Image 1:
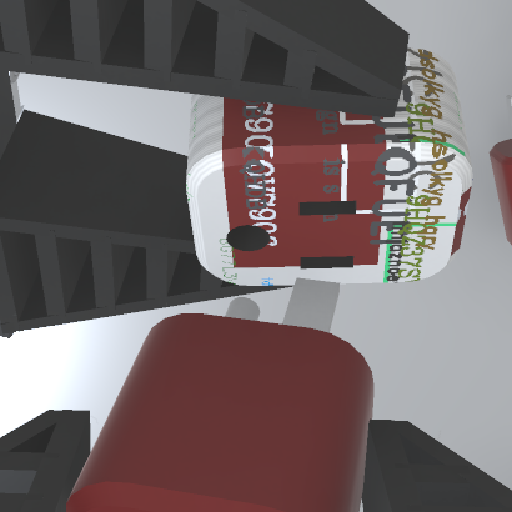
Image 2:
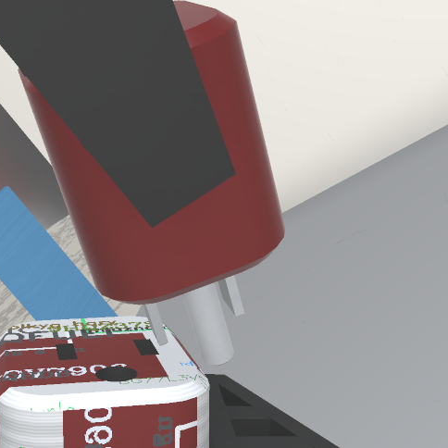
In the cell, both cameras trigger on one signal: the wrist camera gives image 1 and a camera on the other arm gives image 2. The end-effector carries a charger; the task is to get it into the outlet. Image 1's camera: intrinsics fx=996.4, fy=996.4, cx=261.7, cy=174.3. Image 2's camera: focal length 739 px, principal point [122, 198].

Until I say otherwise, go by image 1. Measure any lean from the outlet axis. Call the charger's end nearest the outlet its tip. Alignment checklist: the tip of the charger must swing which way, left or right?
left
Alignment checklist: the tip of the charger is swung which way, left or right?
right
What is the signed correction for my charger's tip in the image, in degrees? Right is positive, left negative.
-12.0°
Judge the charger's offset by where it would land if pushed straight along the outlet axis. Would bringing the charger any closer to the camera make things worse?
No
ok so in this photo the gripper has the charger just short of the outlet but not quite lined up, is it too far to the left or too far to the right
too far to the left
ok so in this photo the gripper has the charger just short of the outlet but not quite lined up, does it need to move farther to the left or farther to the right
farther to the right
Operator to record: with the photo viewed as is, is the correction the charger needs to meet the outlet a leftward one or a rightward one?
Rightward
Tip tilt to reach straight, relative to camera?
18.7° toward the camera.
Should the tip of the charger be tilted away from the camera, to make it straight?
No
